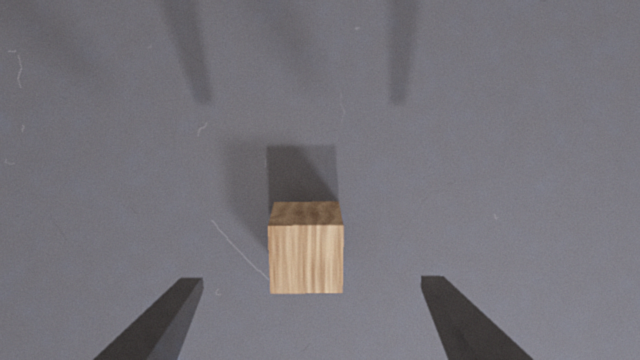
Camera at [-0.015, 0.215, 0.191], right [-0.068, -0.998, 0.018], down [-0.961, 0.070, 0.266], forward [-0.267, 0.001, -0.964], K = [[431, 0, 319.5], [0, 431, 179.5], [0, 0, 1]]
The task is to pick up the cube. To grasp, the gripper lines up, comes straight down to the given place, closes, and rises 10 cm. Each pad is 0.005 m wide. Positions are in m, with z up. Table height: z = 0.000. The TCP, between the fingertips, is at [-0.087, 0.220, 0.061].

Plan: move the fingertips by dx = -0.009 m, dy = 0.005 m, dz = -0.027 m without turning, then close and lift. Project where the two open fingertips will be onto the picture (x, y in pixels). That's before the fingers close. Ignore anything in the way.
[210, 271] and [392, 270]

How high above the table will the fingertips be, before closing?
0.034 m

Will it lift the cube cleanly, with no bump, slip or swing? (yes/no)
no

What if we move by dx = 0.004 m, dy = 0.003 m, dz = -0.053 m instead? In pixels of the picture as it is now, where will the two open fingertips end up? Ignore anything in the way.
[225, 217] and [386, 216]

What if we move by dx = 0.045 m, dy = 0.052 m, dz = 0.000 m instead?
[15, 162] and [253, 162]

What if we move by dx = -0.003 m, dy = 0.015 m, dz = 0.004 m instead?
[156, 299] and [379, 297]
